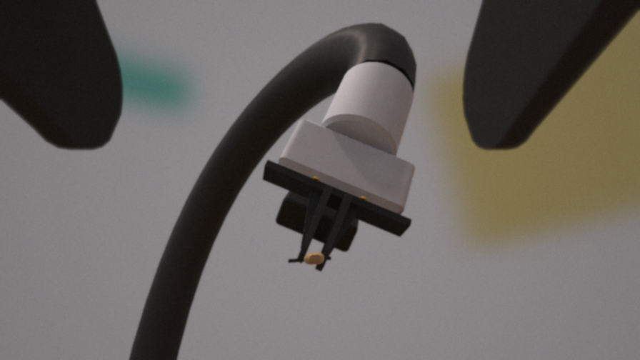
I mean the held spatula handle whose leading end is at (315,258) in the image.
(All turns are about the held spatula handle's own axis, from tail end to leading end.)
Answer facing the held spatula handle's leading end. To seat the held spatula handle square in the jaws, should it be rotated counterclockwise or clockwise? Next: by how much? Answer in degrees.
Clockwise, 26.2°
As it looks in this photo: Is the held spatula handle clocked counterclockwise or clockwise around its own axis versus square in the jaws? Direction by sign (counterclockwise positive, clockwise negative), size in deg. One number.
26.2
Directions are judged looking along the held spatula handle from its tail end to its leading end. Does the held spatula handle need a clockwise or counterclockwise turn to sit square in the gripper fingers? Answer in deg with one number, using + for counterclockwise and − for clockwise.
26.2
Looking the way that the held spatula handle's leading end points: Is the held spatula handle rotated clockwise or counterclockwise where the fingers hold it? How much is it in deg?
Clockwise, 26.2°
